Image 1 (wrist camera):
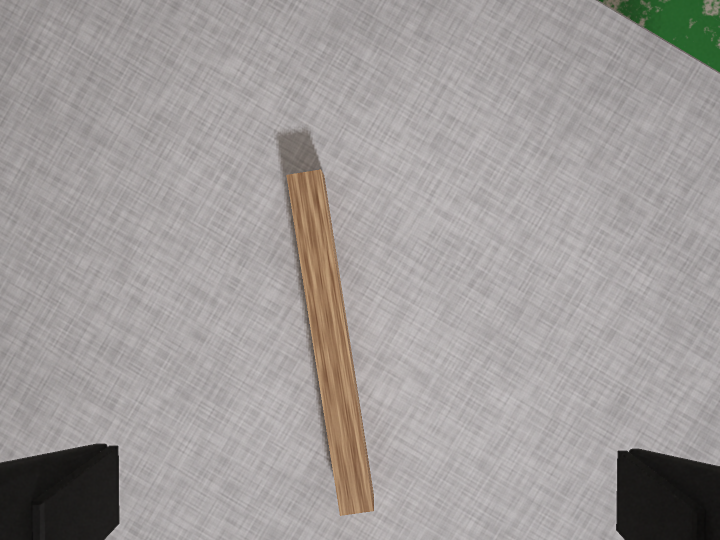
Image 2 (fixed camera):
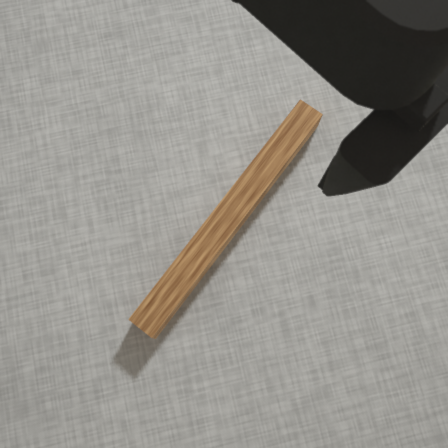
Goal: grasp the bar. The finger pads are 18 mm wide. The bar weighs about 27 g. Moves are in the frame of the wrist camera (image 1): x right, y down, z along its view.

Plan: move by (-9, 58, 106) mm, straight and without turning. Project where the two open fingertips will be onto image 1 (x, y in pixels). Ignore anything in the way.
(216, 512) and (468, 515)

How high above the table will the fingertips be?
38 mm

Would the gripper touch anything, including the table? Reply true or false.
false

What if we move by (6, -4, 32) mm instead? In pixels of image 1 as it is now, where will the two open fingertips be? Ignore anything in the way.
(194, 423) and (578, 427)
